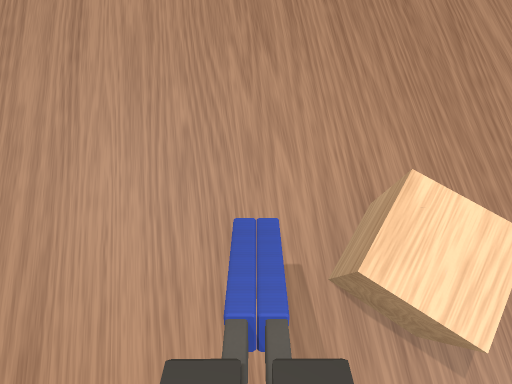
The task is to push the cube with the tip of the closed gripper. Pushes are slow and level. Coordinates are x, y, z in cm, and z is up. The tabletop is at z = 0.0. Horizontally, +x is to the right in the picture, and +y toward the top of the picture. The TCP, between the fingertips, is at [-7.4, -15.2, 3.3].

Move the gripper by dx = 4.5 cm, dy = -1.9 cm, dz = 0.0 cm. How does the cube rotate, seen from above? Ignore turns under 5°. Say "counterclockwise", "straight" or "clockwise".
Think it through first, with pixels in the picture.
The push goes from [256, 234] to [377, 285].
In the picture, it goes mostly right.
The center of mass is at [414, 260]. Projected to the push's height, it's at [427, 256].
The push's line passes below the center of mass.
Pushing right, below the center of mass, turns it counterclockwise.
Answer: counterclockwise
